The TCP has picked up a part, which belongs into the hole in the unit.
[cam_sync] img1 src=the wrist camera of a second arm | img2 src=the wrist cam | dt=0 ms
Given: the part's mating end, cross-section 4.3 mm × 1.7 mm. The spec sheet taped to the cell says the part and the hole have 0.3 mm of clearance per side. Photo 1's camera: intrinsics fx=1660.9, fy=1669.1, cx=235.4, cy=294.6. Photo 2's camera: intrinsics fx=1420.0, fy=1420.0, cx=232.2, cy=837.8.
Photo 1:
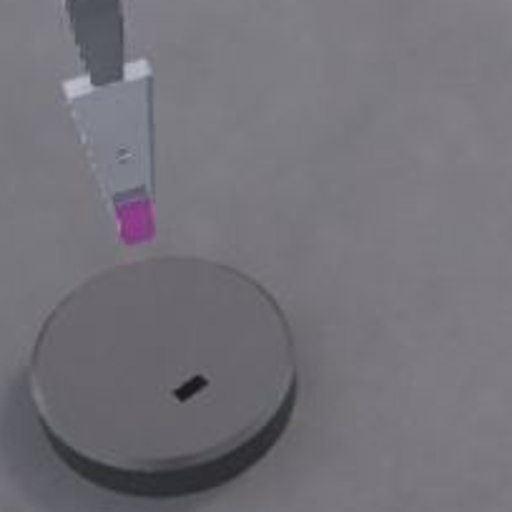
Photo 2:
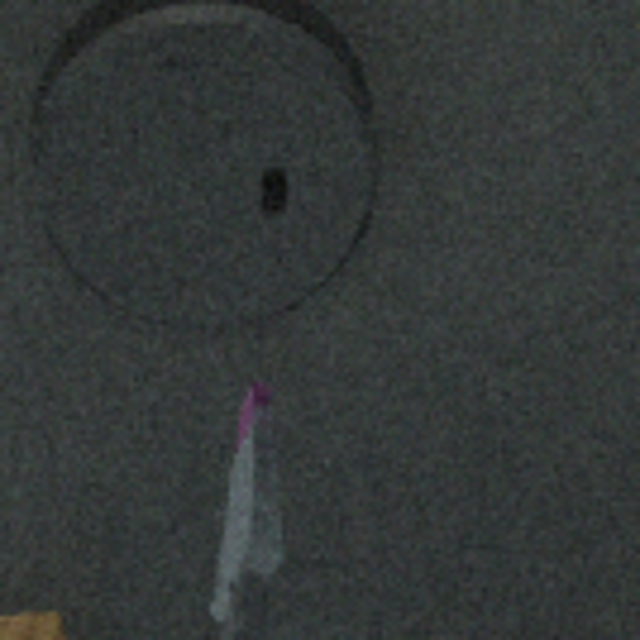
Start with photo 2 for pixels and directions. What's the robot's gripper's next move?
Tilt the part's rear end 3.9 degrees to the right, pivoting on its tip. Turn it 21.3 degrees anticlockwise, as seen from its rear end. Move the part 3.4 mm to the right and 1.8 mm nearer to the camera. Then push it straight in.
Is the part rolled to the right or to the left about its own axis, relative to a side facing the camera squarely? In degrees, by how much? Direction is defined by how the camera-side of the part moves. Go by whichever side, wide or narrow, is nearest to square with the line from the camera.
Unclear from this view: somewhere between 14.0 degrees right and 45.0 degrees right. A closer look or another angle would help.
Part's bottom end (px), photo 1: (139, 239)
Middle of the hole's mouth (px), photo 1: (190, 387)
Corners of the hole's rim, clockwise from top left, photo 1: (171, 392), (199, 372), (209, 382), (182, 402)
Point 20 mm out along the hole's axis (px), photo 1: (176, 294)
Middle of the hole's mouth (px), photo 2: (274, 191)
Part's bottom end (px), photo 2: (255, 393)
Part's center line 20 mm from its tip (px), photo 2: (248, 539)
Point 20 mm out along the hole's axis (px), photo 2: (284, 311)
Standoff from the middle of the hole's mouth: 29.5 mm
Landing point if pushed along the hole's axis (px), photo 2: (244, 210)
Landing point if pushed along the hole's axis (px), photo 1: (164, 381)
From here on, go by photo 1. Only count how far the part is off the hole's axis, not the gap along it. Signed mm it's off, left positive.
3.4 mm
